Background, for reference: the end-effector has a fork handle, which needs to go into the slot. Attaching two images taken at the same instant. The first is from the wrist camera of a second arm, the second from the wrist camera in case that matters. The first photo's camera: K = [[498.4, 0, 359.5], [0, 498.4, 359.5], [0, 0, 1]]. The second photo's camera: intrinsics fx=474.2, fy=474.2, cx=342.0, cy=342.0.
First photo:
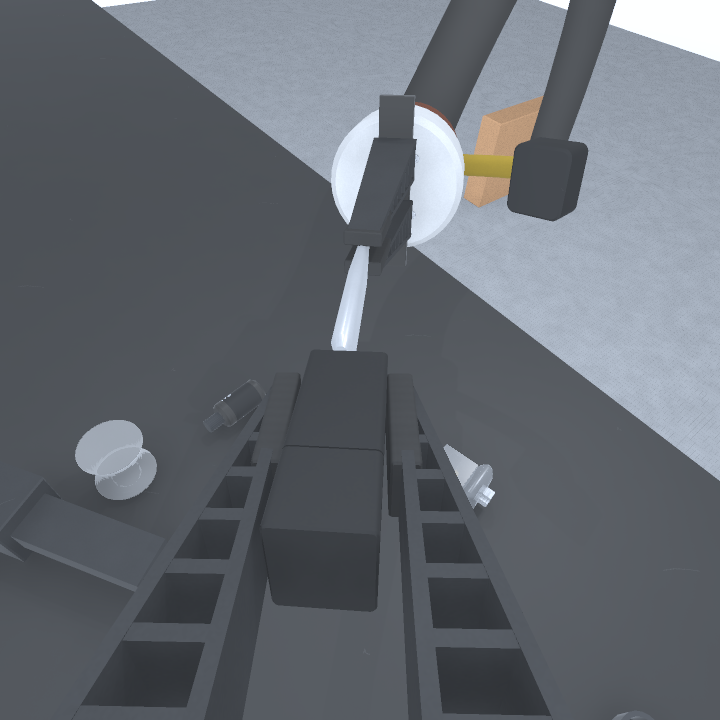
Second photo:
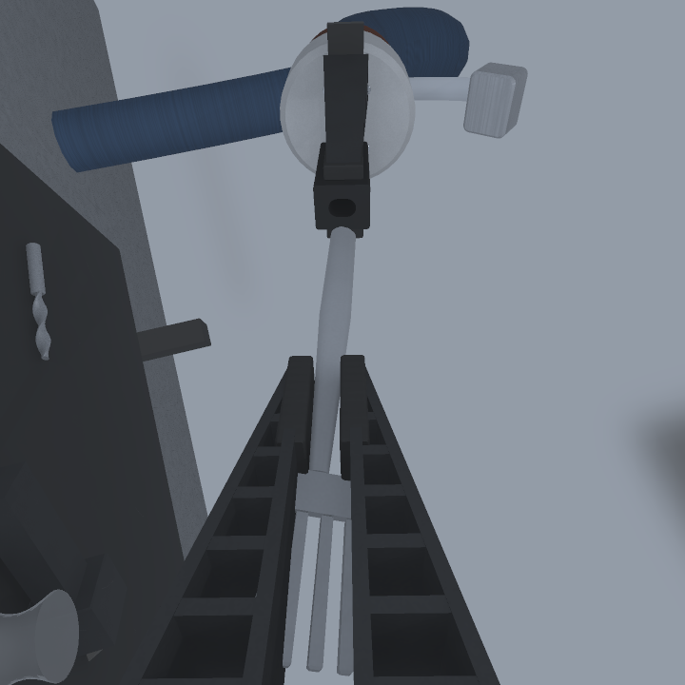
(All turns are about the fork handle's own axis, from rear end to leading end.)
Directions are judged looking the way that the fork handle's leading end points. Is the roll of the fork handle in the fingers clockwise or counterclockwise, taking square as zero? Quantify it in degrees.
clockwise, 14°
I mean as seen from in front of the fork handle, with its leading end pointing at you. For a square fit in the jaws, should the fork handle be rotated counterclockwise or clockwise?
clockwise
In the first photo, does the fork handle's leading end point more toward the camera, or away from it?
toward
